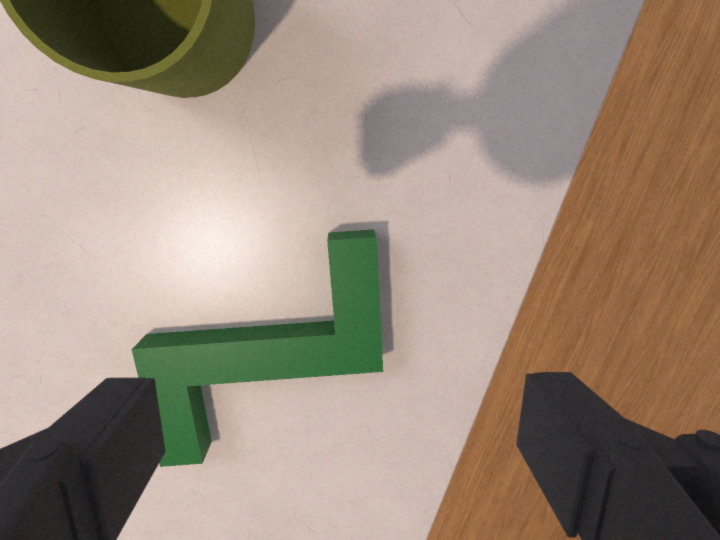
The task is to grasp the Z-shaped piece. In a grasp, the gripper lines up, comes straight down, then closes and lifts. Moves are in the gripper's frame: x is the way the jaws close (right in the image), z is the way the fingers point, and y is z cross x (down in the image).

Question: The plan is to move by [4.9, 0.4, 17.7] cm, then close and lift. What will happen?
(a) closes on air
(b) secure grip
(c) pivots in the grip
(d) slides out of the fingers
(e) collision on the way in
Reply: e

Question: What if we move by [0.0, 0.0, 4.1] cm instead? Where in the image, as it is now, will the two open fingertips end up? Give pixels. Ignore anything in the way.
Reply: [210, 339] and [473, 336]

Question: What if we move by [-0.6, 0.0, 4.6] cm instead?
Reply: [195, 333] and [451, 331]
